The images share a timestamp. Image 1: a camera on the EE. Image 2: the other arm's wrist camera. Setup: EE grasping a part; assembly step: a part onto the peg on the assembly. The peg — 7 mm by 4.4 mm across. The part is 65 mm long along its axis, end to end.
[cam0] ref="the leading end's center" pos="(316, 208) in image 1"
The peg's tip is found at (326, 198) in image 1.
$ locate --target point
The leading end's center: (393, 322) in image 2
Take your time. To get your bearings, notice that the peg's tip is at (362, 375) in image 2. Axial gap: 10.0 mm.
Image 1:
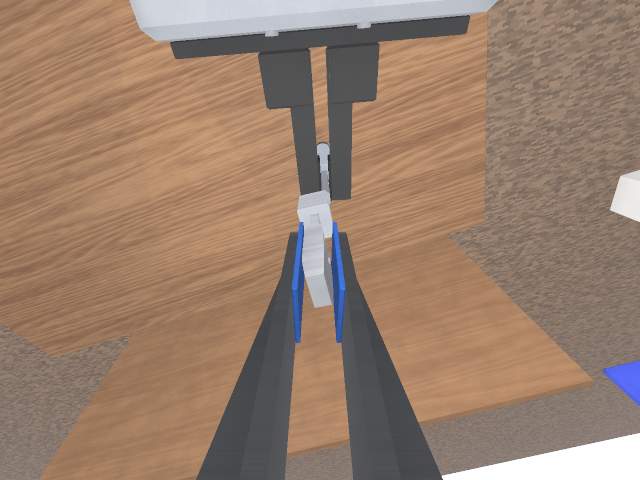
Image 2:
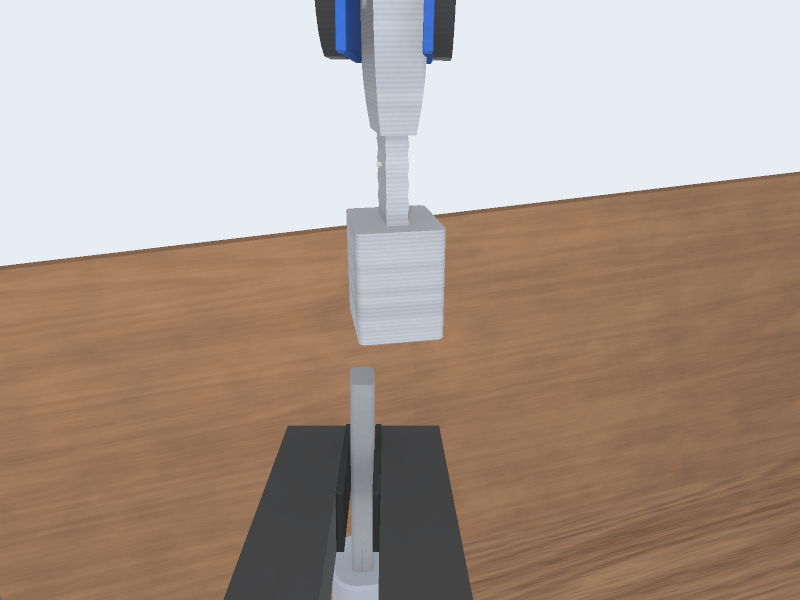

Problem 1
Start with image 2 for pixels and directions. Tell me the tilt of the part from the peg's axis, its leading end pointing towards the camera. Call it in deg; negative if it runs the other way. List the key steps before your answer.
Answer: Leading end at (393, 322)
30 mm back along its center line: (392, 146)
If it were straight, that would be at (396, 145)
The difference has a component of 0.9 px nearer to the camera
At about 0.58 px/mm, that's 0.9 / 0.58 = 1.6 mm
Its tail end leans asin(1.6 / 30) = 3° that way, so its leading end points further from the camera
=> -3

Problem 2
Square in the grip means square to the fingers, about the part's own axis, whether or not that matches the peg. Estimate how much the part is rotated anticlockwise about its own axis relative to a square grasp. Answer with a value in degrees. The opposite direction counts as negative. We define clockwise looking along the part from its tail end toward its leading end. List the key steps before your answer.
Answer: Across its leading end, its midline runs from (354, 325) to (432, 319)
Square in the fingers, that would run from (354, 322) to (433, 323)
So it's rolled about 13° anticlockwise
=> 13

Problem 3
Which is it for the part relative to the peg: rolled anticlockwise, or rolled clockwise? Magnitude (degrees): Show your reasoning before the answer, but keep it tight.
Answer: Across its leading end, its midline runs from (354, 325) to (432, 319)
Matched to the peg, that would run from (353, 324) to (433, 321)
So it's rolled about 6° anticlockwise
=> 6° anticlockwise

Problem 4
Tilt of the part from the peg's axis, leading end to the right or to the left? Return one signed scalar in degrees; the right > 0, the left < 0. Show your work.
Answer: Leading end at (393, 322)
30 mm back along its center line: (392, 146)
If it were straight, that would be at (396, 145)
The difference has a component of 4.6 px to the left
At about 6.4 px/mm, that's 4.6 / 6.4 = 0.7 mm
Its tail end leans asin(0.7 / 30) = 1° that way, so its leading end points to the right
=> 1

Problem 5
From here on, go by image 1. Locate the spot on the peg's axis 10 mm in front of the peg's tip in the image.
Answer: (326, 206)

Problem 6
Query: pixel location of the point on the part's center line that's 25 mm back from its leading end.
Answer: (316, 229)

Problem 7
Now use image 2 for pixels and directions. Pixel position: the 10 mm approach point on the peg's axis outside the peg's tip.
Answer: (362, 323)

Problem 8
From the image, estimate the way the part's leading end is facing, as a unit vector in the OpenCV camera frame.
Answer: [0.01, 0.93, 0.37]

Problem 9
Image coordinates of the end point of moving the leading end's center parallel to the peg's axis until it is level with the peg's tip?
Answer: (393, 374)

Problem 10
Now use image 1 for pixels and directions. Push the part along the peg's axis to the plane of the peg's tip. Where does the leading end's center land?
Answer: (316, 200)
